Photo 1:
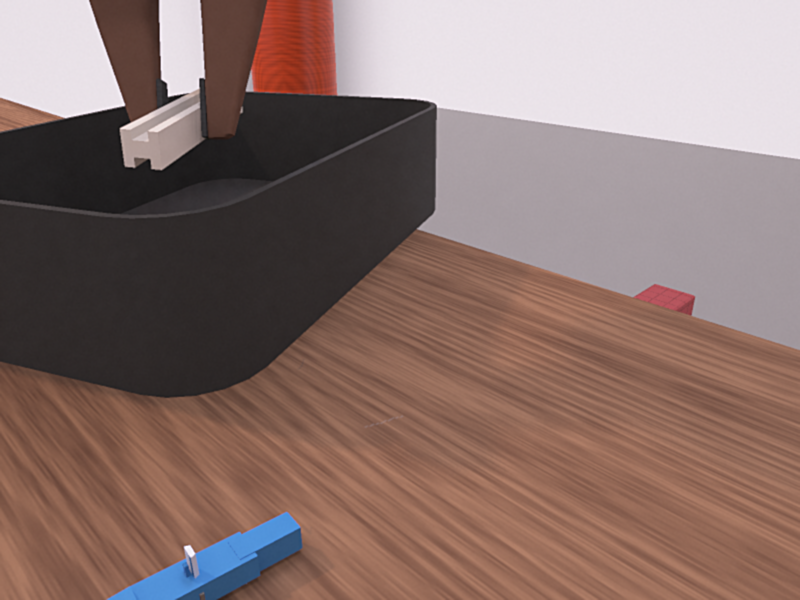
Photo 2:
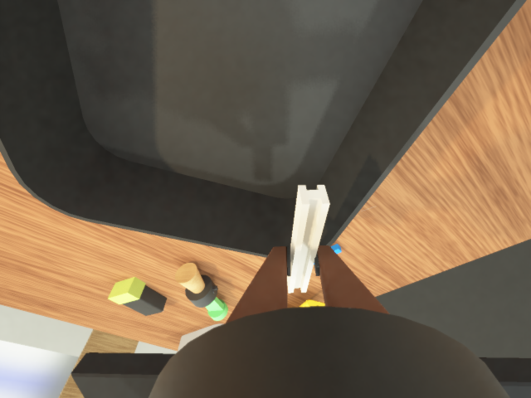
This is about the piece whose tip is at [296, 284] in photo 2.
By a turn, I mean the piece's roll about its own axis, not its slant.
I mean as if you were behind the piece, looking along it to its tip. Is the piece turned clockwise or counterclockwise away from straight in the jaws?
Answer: Counterclockwise
